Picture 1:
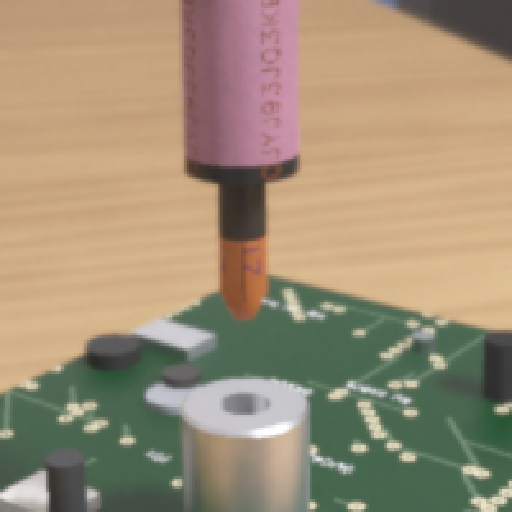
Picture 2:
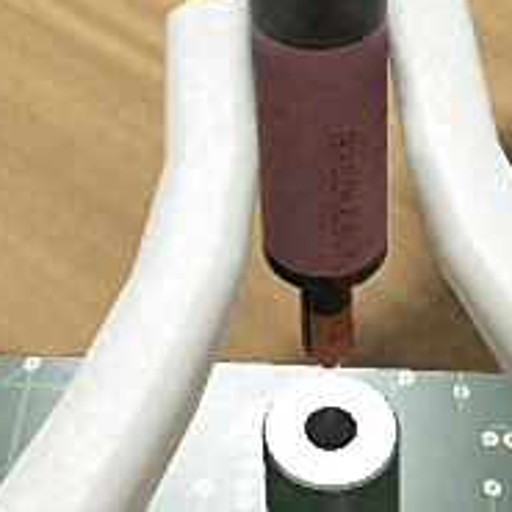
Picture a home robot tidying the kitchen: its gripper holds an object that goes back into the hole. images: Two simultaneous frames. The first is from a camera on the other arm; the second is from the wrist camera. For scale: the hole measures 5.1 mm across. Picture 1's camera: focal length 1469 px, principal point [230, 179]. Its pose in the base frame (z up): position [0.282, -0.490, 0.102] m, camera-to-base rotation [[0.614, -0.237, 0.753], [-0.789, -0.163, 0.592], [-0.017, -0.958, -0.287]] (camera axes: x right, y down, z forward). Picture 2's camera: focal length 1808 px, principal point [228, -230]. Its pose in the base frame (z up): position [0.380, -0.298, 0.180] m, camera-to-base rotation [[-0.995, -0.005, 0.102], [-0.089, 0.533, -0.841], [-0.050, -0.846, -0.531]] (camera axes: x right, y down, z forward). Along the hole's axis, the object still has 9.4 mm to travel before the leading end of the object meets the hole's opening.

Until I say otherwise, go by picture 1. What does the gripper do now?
It's lined up and straight, so slide it straight in.
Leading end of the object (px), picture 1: [243, 315]
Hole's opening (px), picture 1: [244, 403]
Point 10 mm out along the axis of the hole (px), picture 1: [243, 309]
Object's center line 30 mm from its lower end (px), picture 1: [239, 10]
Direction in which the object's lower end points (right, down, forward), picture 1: [0.02, 0.96, 0.29]
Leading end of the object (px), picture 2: [328, 360]
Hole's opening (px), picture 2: [330, 428]
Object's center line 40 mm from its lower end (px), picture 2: [318, 18]
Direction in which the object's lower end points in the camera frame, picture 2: [0.05, 0.85, 0.53]
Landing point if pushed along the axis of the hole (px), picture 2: [330, 427]
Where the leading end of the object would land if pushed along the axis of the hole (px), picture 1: [245, 403]
